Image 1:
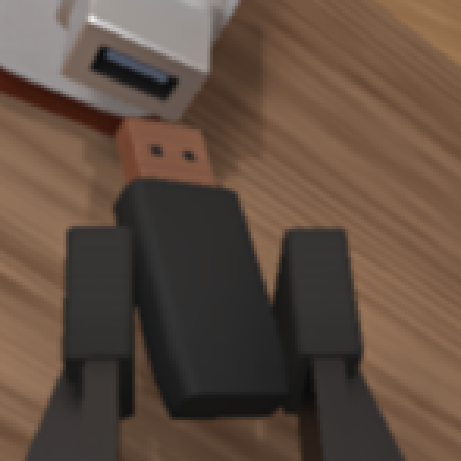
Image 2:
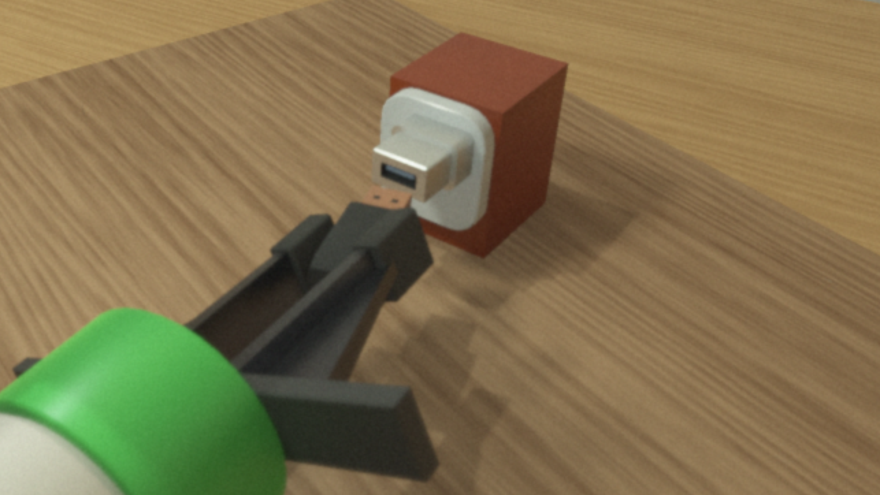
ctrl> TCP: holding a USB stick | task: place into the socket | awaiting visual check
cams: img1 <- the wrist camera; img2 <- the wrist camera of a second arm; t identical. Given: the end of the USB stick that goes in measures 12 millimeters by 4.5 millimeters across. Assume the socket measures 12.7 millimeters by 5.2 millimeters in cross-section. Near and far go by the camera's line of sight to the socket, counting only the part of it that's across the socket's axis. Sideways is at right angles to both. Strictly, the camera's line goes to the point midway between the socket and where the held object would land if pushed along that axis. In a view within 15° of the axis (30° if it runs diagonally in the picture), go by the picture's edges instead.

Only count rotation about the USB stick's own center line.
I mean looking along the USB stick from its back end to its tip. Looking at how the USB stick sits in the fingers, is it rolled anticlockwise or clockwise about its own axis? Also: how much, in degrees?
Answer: 25° clockwise
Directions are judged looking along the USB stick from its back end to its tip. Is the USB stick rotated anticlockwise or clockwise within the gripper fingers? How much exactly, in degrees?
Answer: 25° clockwise
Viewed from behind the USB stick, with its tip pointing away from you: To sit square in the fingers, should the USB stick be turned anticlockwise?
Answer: Yes
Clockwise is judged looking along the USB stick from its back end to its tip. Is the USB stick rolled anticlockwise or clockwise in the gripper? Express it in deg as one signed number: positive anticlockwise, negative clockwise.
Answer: -25
